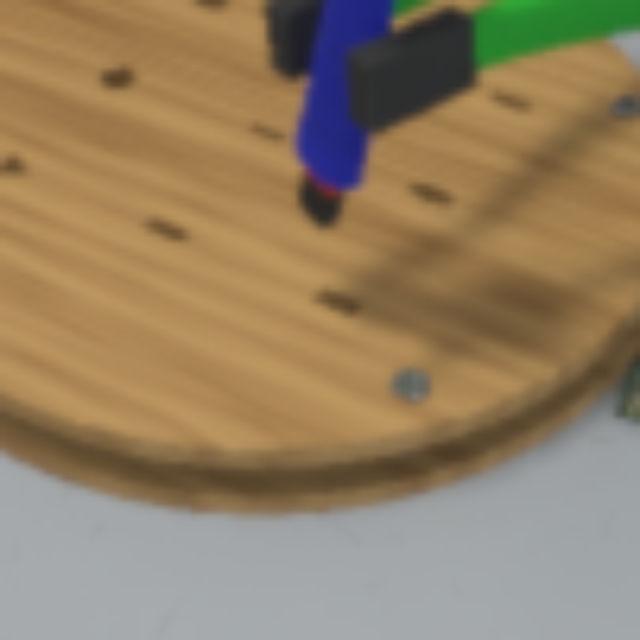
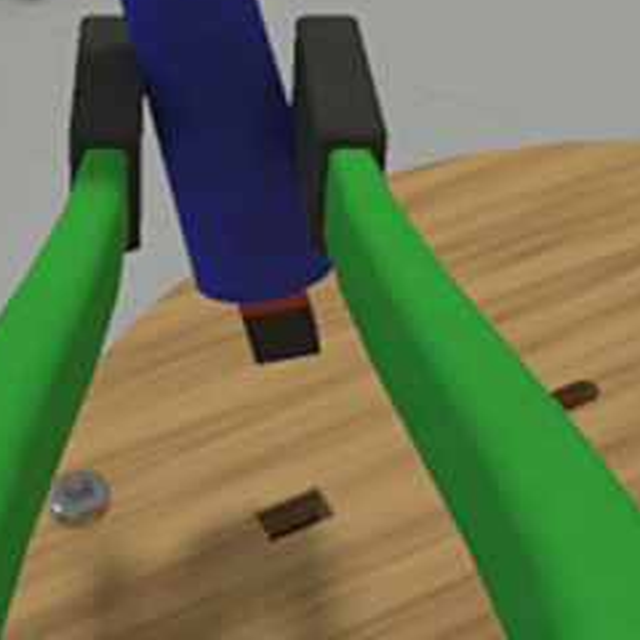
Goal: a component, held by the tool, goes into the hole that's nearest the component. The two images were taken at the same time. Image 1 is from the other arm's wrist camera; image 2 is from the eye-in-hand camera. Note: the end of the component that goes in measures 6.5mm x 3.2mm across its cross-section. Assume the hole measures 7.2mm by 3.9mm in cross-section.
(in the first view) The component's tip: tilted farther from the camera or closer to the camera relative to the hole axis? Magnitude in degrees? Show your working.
Tip at (317, 214)
30 mm back along its center line: (348, 61)
If it were straight, that would be at (318, 48)
The difference has a component of 9.8 px closer to the camera
At about 4.07 px/mm, that's 9.8 / 4.07 = 2.4 mm
Its back end leans asin(2.4 / 30) = 5° that way, so its tip points farther from the camera
Answer: Farther, 5°

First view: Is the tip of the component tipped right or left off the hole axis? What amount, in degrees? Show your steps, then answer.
Tip at (317, 214)
30 mm back along its center line: (348, 61)
If it were straight, that would be at (318, 48)
The difference has a component of 30.3 px right
At about 7.22 px/mm, that's 30.3 / 7.22 = 4.2 mm
Its back end leans asin(4.2 / 30) = 8° that way, so its tip points left
Answer: Left, 8°

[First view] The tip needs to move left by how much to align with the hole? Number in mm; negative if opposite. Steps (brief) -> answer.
Tip at (317, 214), hole at (337, 301)
Gap along the axis ≈ 19.4 mm
Pushed straight in, it lands at (316, 309)
Its miss has a component of 21.1 px left
Scale that way ≈ 6.33 px/mm
Offset = 21.1 / 6.33 = 3.3 mm
Answer: -3.3

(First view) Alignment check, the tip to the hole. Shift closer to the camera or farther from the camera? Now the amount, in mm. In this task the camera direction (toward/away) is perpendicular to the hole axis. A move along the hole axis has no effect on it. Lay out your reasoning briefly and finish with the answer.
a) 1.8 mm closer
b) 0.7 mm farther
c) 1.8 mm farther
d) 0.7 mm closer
The first view: tip at (317, 214), hole at (337, 301)
The second view: tip at (287, 348), hole at (294, 513)
Let g be the gap along the axis, d the offset away from the first view's camera, and s the offset to the right in the first view
s ≈ -3.3 mm
In the first view it looks 12.9 mm out along the axis: 0.73 g + 0.68 d + 0.01 s = 12.9
In the second view it looks 15.1 mm out along the axis: 0.63 g - 0.45 d - 0.63 s = 15.1
Solving: g = 19.4 mm, d = -1.8 mm
Answer: c

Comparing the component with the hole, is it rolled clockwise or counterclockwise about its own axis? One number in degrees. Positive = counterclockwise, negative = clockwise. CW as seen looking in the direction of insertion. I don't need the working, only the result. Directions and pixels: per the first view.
-22

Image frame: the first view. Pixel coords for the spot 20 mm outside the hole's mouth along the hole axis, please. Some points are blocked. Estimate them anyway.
(339, 203)

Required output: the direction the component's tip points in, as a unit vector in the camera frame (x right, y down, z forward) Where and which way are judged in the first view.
[-0.12, 0.69, 0.71]

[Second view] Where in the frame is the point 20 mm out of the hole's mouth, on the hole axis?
(285, 372)

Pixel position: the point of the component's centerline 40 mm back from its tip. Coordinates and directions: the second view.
(194, 24)

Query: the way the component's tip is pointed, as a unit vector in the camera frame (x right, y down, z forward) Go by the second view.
[0.24, 0.80, 0.55]

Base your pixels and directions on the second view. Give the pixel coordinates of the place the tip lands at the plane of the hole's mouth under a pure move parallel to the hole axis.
(296, 483)
